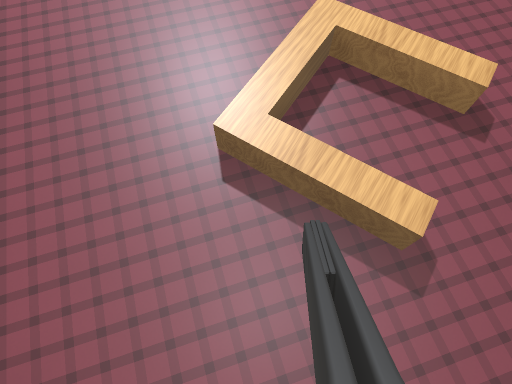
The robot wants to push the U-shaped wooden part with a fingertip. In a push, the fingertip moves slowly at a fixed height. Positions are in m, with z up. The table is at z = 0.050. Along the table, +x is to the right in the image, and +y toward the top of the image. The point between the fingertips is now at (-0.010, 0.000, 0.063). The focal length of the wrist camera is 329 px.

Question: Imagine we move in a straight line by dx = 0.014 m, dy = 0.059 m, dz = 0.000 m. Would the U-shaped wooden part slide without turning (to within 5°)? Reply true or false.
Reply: true
